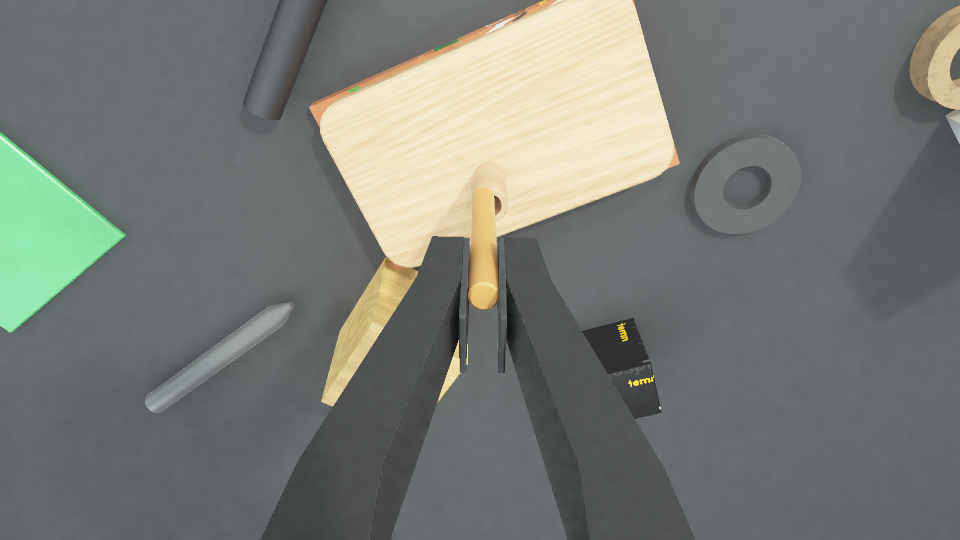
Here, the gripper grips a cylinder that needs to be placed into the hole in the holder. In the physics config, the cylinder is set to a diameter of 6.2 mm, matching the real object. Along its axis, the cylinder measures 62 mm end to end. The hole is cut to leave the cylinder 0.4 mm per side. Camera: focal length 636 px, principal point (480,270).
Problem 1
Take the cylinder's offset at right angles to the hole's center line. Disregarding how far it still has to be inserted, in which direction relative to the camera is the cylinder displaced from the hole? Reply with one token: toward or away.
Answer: toward
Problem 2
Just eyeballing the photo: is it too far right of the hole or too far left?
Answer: It's too far left.
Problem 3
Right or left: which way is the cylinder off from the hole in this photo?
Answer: It's off to the left.
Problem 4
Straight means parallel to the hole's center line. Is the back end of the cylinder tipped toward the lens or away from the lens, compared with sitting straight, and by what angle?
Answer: Toward the lens, 3°
